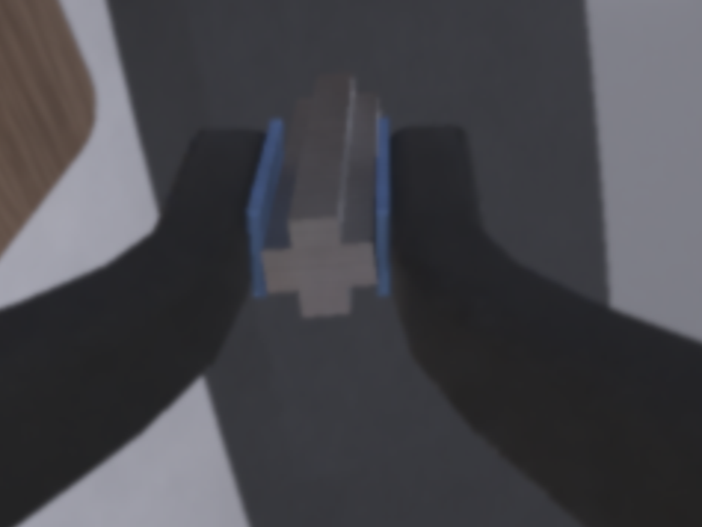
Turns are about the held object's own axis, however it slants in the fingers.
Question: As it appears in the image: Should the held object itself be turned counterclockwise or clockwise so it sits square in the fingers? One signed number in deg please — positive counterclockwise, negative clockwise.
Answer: -5
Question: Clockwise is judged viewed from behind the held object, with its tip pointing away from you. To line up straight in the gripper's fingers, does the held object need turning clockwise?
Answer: Yes
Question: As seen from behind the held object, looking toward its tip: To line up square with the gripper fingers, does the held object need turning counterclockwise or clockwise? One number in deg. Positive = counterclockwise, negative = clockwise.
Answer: -5
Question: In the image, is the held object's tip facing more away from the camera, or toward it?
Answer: Away
